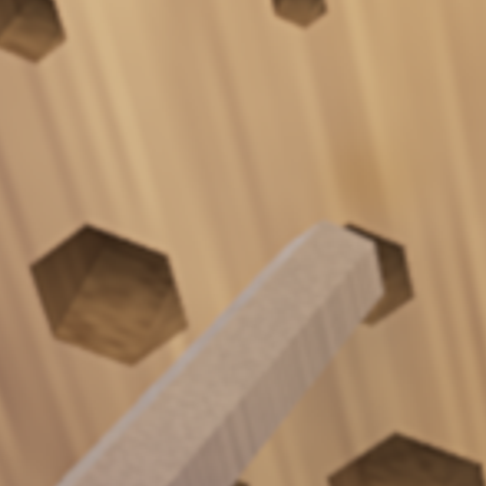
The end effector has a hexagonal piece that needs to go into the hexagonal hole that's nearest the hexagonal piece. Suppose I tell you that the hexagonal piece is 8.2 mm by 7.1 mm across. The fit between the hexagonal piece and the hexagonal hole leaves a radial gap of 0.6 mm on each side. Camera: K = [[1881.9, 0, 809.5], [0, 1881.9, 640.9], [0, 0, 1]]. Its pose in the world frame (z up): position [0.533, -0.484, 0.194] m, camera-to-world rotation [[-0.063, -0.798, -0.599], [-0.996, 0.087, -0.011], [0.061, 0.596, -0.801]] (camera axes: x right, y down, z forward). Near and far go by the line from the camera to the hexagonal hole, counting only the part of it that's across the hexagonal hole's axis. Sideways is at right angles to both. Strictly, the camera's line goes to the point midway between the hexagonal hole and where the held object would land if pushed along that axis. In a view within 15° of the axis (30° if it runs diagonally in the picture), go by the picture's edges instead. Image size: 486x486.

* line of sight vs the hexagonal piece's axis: 28 deg
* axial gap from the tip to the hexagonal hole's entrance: 7.9 mm
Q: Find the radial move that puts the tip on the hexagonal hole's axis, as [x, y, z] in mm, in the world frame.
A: [-4.5, 0.1, 0.0]
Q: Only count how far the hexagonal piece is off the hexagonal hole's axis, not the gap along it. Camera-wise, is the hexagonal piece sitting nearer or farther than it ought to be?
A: nearer
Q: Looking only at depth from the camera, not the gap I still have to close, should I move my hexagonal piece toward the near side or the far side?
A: Toward the far side.
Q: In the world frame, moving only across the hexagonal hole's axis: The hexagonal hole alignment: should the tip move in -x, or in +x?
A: -x
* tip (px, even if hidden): x=337, y=267
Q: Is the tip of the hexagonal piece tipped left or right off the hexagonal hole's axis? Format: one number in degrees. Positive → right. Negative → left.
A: 10
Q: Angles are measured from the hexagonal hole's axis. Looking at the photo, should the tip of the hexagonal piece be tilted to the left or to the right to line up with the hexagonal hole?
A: To the left.
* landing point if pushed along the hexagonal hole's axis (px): x=350, y=225
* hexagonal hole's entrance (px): x=360, y=275
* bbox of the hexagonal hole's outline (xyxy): [306, 225, 413, 324]
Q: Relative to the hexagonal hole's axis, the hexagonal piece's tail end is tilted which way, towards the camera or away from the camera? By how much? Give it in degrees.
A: 1 deg towards
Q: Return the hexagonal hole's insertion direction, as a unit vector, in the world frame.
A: [0.00, 0.00, -1.00]
